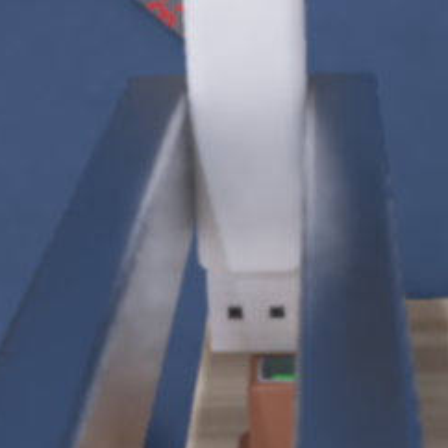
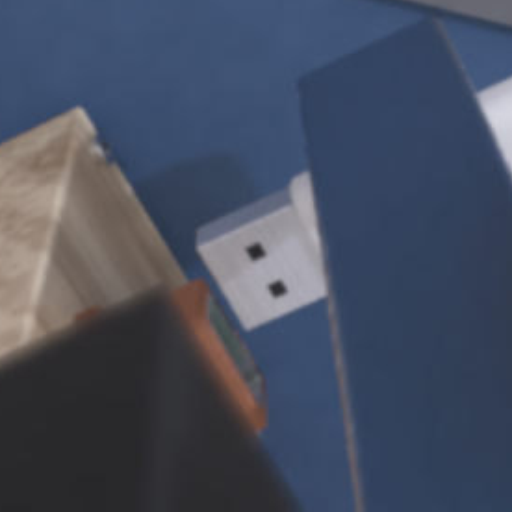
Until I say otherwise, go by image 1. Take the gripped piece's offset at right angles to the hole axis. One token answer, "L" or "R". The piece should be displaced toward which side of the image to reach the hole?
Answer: R

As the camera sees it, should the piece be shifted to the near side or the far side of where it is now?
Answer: the near side
